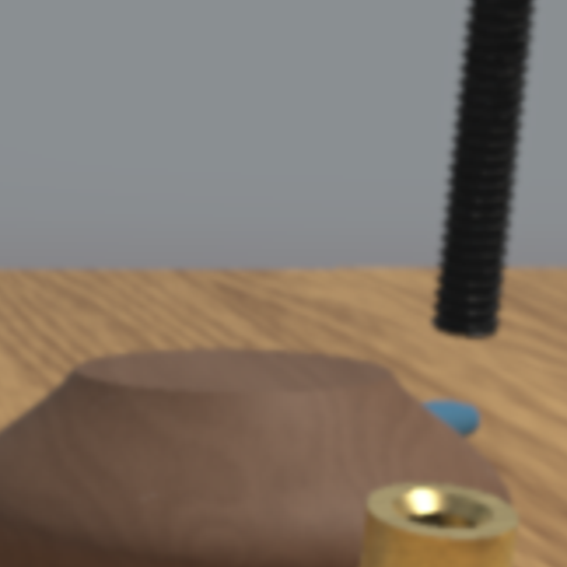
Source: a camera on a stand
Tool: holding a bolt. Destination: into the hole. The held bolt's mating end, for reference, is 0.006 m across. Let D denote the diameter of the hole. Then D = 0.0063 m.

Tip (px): (464, 329)
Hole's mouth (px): (442, 510)
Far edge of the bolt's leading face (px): (465, 319)
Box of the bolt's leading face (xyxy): [431, 319, 498, 339]
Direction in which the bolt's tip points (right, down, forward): [-0.10, 0.96, 0.27]
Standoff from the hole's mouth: 16.4 mm
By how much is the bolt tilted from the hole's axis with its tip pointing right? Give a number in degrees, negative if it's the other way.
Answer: 0
